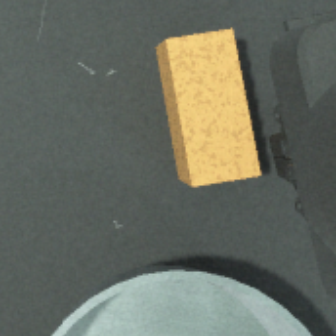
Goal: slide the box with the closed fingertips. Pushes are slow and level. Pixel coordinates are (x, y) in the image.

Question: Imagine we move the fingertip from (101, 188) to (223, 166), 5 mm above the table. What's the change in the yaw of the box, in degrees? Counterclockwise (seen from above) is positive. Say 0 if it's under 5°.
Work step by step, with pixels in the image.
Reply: In the image, it goes mostly right.
The center of mass is at (204, 107). Projected to the push's height, it's at (198, 107).
The push's line passes below the center of mass.
Pushing right, below the center of mass, turns it counterclockwise.
Answer: 44
